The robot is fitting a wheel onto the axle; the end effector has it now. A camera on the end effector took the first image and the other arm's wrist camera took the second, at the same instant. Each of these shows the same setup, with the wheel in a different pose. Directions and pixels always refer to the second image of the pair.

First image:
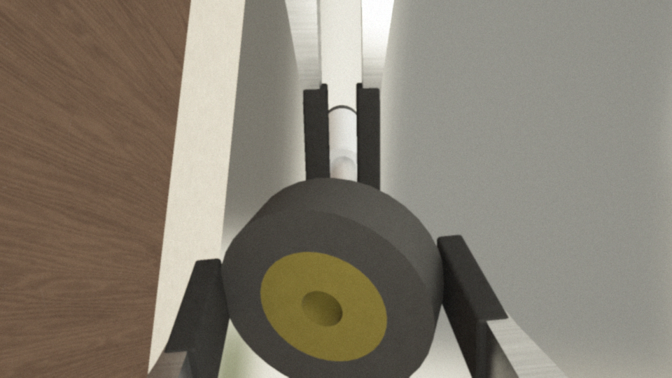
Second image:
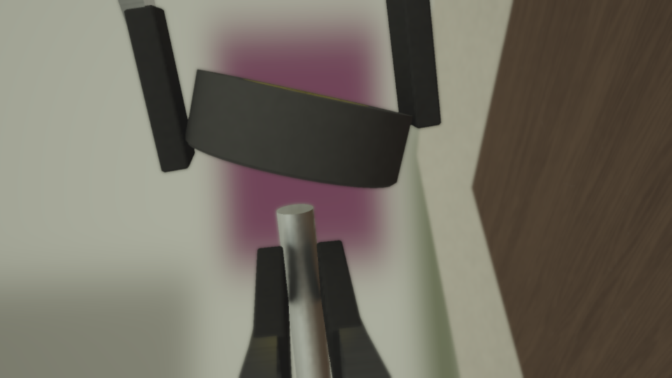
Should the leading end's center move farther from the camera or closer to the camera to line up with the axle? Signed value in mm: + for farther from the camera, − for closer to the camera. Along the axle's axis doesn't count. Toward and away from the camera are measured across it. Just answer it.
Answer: -2
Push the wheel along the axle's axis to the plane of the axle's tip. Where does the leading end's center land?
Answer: (297, 207)

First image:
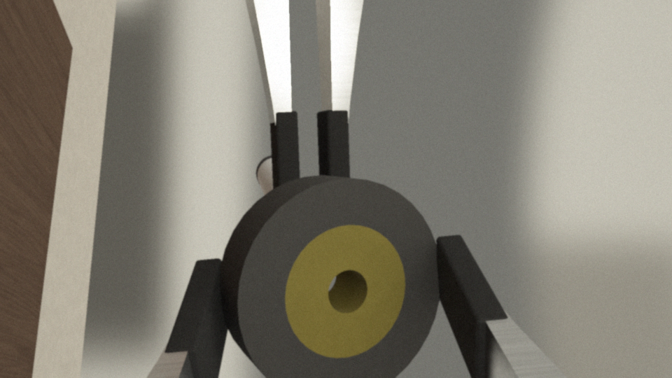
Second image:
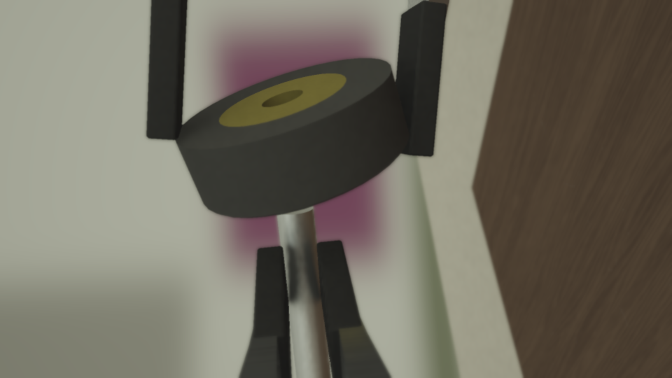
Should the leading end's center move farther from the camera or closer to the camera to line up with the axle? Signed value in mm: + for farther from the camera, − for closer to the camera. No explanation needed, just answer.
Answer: 0
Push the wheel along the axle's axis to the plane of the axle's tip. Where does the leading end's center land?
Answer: (309, 207)

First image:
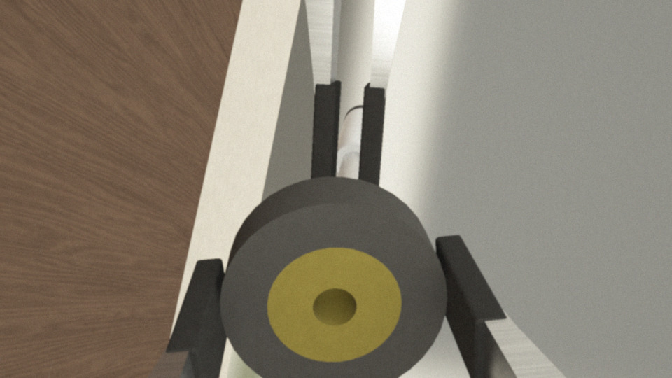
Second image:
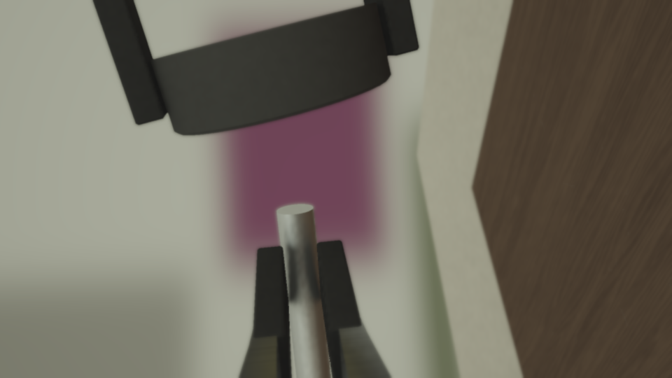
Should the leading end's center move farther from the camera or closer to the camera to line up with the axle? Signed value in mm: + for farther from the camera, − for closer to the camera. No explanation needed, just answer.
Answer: 0
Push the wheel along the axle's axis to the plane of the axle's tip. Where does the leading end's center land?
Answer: (295, 209)

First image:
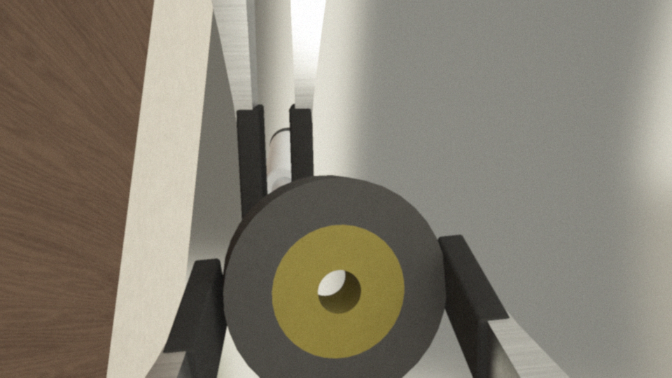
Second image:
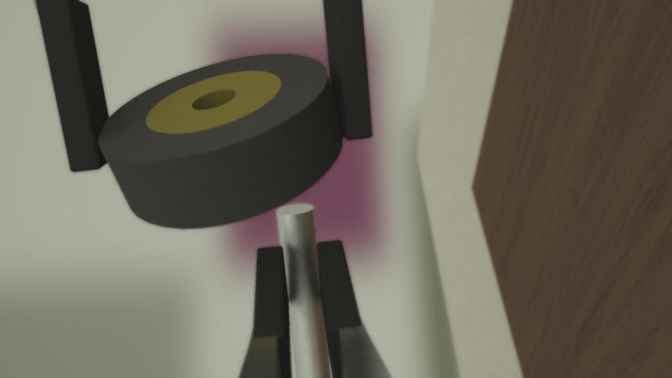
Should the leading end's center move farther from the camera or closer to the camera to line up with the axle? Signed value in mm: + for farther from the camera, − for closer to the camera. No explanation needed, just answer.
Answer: 1
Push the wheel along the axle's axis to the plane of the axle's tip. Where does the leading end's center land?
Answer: (243, 216)
